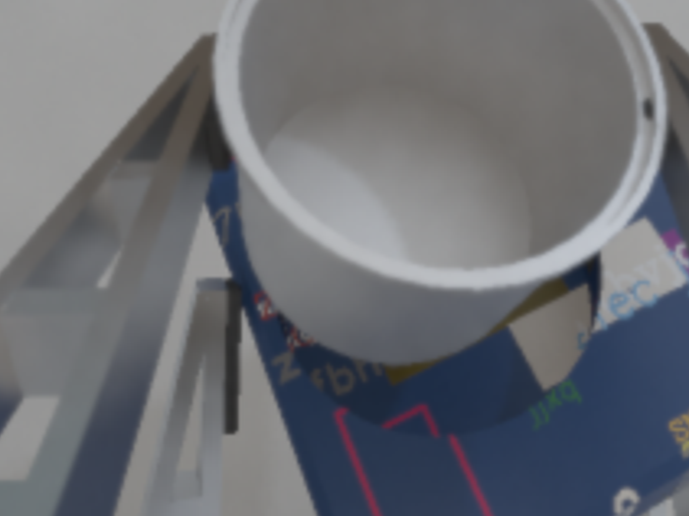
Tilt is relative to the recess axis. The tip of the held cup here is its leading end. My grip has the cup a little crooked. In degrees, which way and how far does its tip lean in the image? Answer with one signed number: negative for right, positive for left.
12°

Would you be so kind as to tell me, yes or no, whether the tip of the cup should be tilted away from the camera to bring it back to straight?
No

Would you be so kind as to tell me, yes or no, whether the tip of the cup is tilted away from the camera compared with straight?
Yes

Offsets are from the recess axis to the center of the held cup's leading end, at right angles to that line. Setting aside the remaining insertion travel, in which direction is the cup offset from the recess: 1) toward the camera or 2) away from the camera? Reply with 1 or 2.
2

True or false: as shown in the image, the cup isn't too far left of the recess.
False

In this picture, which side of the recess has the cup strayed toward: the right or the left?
It has strayed toward the left.

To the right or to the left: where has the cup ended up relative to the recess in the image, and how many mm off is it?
To the left, 6 mm
